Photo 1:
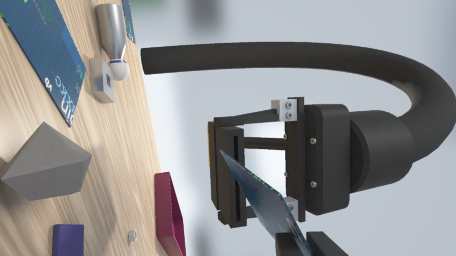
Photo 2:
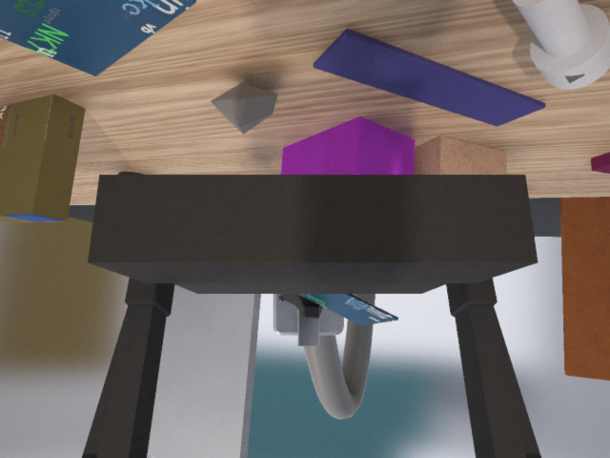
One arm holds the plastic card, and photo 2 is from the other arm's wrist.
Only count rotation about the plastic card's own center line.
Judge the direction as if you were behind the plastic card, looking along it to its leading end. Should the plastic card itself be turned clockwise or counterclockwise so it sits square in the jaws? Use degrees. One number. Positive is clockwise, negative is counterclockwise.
27

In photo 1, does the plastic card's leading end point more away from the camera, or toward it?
away
